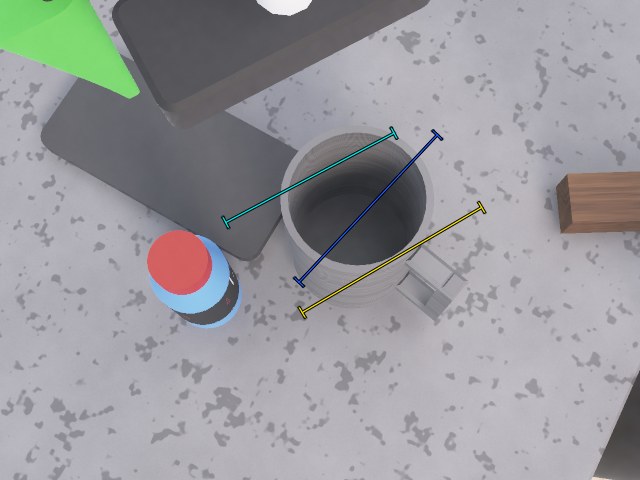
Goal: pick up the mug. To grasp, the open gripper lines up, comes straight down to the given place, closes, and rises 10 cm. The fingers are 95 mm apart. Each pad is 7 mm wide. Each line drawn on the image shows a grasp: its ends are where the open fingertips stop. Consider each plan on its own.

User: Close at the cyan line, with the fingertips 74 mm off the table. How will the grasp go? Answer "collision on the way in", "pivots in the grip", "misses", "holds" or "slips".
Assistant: slips

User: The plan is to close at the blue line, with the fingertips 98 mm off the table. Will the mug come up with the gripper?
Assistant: Yes.
